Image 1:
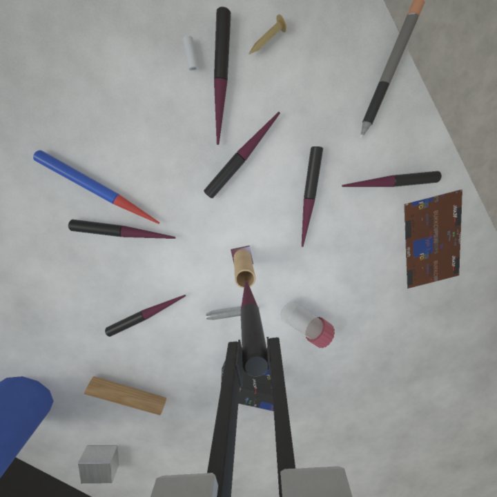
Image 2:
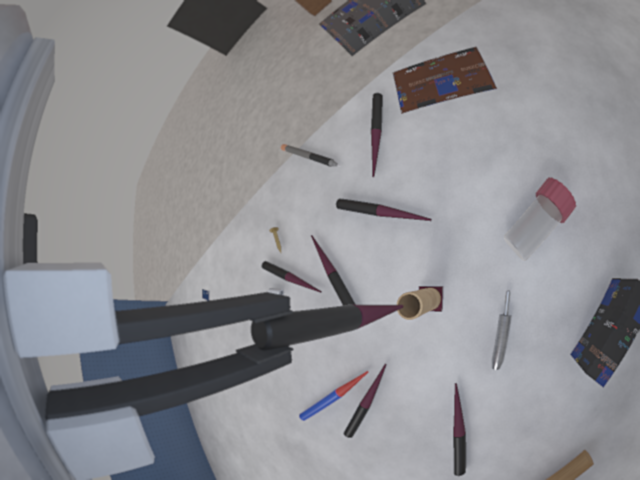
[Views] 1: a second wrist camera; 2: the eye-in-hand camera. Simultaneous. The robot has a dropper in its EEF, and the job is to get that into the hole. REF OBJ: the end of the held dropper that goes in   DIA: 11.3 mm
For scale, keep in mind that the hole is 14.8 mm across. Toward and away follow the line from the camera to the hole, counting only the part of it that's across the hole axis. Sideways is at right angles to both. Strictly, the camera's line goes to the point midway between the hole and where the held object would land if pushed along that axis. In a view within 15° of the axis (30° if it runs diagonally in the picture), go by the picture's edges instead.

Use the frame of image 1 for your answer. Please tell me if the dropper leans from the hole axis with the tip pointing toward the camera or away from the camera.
away

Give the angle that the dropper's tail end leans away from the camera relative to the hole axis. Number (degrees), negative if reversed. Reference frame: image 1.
-5

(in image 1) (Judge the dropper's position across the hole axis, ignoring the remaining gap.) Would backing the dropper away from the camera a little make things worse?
No

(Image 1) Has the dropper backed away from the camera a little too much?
No
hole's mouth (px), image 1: (245, 279)
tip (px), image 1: (246, 281)
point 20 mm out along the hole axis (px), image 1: (246, 290)
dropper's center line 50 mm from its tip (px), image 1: (249, 312)
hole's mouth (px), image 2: (409, 306)
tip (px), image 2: (401, 306)
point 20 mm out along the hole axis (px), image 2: (397, 309)
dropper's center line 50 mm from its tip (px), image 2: (351, 317)
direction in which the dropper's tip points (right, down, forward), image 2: [0.69, 0.12, 0.72]
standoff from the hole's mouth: 8.4 mm
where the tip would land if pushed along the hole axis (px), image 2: (406, 304)
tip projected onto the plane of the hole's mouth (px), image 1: (245, 277)

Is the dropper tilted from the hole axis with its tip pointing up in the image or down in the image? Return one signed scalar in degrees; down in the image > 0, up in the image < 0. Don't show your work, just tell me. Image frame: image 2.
1

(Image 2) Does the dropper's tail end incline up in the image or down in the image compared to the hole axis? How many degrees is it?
up, 1°
